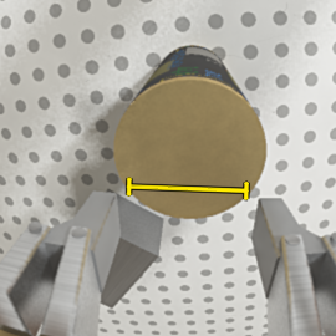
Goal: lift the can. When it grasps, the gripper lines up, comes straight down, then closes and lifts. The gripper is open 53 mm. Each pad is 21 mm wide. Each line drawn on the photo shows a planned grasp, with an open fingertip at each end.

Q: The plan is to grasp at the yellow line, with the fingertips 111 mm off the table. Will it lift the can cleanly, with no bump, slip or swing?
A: No.
